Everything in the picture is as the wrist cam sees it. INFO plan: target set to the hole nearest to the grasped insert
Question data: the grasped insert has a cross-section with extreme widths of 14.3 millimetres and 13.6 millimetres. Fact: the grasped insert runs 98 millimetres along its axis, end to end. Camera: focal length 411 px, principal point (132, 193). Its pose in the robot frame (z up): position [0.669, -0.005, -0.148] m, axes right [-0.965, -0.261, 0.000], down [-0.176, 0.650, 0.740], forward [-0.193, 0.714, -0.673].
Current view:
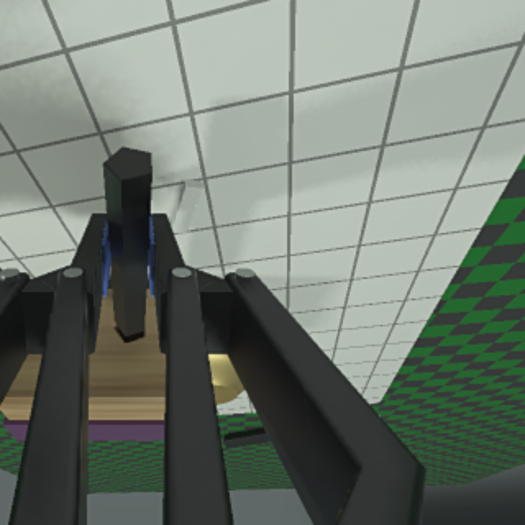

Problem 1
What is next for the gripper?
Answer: It's lined up and straight, so push it straight in.
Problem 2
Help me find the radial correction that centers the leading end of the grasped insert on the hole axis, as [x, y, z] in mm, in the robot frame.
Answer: [0.1, 0.0, 0.0]
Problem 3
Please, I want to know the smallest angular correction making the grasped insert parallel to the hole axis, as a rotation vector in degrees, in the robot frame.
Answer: [0, 0, 0]
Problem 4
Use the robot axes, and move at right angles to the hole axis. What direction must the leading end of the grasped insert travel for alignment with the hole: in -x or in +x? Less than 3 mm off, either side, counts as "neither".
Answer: neither
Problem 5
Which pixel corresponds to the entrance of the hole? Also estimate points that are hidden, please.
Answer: (130, 327)
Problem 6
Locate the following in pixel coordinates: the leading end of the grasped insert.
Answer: (131, 321)
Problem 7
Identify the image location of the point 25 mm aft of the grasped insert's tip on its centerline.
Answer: (130, 293)
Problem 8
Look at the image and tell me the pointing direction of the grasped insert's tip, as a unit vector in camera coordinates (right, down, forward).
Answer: [0.00, 0.68, 0.74]
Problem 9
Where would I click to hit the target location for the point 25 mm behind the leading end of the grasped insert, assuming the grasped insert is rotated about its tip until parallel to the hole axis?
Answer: (130, 294)
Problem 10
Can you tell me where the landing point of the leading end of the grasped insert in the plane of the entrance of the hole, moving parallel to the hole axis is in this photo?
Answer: (131, 326)
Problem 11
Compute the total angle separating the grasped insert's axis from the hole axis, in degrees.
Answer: 0
